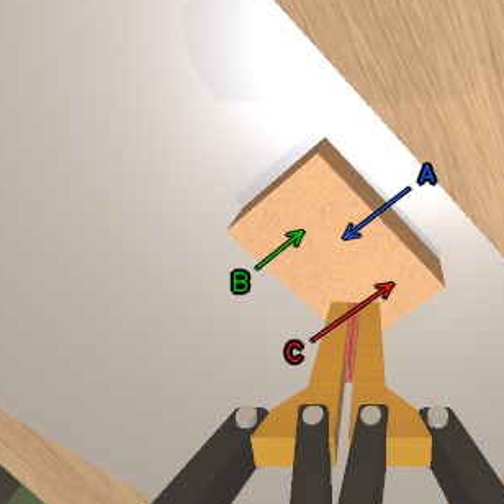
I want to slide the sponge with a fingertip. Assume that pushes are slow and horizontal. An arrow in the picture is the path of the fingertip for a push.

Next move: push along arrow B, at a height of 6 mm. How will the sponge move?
It slides, and turns clockwise by about 15° (seen from above).
